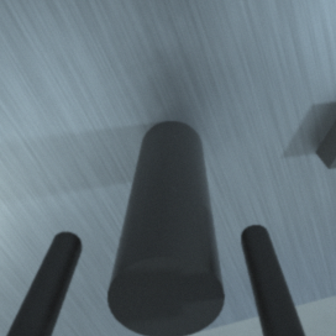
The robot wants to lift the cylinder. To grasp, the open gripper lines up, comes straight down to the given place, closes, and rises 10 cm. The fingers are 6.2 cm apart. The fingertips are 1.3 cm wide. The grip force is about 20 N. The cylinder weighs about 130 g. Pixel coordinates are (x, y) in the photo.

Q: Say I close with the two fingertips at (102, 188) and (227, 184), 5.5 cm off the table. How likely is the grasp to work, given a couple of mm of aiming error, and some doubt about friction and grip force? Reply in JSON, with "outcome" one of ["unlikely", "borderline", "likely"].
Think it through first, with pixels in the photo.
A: Way in: clear.
The fingers overlap it by 5.7 cm from their tips.
Width at the pads: 3.8 cm
Once gripped, the pads press on it about 5° from head-on.
Weight: about 130 g
Center of mass: (169, 201), 0.9 cm horizontally from the middle of where it's gripped
The pads can hold that.
Answer: {"outcome": "likely"}
